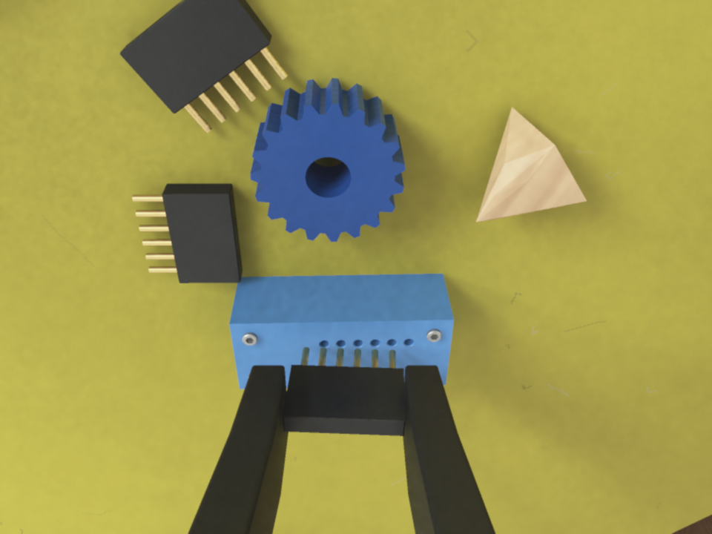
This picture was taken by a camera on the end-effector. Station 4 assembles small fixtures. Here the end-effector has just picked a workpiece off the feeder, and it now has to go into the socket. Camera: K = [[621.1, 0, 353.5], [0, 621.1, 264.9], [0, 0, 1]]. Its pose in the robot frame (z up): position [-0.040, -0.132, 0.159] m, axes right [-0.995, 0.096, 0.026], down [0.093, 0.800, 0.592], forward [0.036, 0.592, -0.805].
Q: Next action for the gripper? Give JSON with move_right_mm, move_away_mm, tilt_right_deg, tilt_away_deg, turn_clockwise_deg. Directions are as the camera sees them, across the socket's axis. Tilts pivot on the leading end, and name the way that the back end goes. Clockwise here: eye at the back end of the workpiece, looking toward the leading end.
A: {"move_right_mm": 5.3, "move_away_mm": 0.9, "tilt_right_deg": 4, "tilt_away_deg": 0, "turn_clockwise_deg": 0}
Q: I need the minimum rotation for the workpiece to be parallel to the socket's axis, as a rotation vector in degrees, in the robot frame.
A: [0, -4, 0]
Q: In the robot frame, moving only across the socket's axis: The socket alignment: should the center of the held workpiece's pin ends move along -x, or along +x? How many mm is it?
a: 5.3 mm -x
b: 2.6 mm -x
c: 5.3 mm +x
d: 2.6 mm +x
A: a
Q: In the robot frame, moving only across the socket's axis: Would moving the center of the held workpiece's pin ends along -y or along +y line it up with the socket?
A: +y
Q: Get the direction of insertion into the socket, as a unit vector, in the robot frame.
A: [0.00, 0.00, -1.00]
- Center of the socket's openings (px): (366, 343)
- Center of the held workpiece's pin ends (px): (349, 350)
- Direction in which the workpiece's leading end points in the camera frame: [0.04, -0.59, 0.80]
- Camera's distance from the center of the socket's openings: 18.8 cm
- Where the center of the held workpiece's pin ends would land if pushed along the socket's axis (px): (348, 342)
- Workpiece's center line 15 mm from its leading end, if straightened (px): (350, 389)
